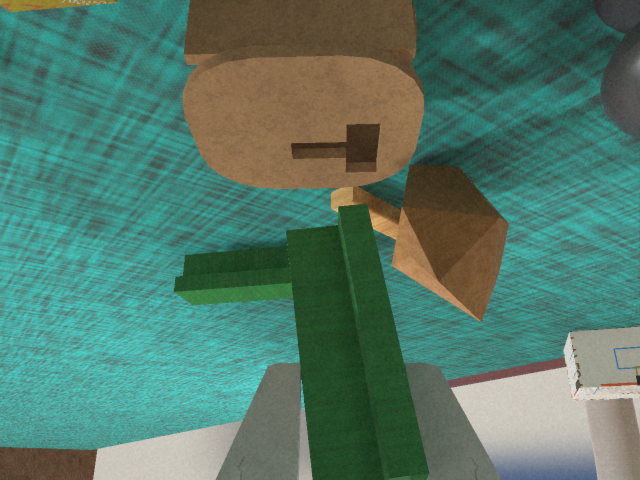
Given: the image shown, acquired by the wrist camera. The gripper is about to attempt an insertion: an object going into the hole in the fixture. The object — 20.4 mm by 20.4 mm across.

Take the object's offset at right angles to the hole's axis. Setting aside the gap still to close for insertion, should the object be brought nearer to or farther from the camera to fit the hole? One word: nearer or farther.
nearer
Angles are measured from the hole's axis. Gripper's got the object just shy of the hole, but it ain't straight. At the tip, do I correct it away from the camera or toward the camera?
Toward
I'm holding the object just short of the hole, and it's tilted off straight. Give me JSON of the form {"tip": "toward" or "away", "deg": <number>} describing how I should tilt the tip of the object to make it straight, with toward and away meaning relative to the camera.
{"tip": "toward", "deg": 14.3}
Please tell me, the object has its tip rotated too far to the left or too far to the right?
Too far to the left.
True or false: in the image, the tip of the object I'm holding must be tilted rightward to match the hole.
True
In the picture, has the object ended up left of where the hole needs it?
Yes
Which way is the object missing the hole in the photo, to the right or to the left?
It's missing it to the left.
